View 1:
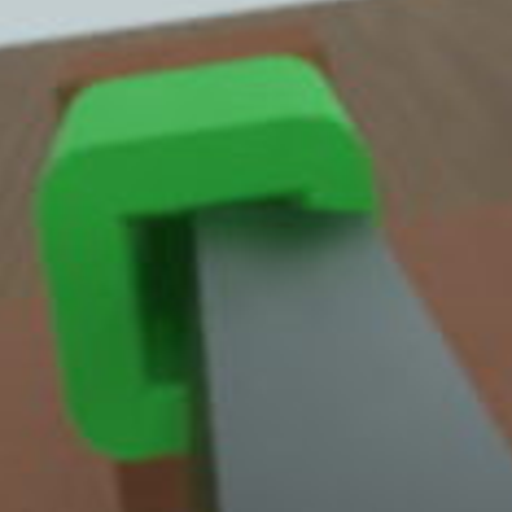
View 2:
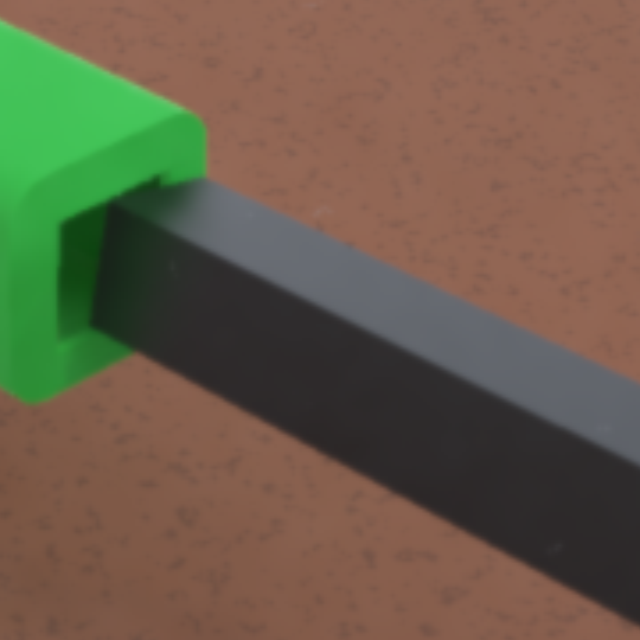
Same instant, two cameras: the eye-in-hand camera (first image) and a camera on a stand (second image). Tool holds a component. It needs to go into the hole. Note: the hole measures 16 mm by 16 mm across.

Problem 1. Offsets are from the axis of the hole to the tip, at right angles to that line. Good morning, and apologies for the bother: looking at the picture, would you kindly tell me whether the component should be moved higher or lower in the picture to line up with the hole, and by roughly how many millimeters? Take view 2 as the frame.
Lower, by 3 mm
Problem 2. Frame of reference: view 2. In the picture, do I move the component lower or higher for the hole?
Move it lower in the picture.
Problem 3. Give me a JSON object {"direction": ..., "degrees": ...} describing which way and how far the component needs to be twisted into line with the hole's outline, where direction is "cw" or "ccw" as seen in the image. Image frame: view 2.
{"direction": "ccw", "degrees": 11}
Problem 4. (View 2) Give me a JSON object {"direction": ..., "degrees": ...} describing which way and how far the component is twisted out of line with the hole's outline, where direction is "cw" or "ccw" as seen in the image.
{"direction": "cw", "degrees": 11}
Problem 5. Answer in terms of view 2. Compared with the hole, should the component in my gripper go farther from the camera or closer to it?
It should go closer to the camera.
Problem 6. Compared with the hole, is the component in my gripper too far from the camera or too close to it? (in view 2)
It's too far from the camera.
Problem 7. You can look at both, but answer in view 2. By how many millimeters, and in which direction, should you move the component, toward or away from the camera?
3 mm toward the camera
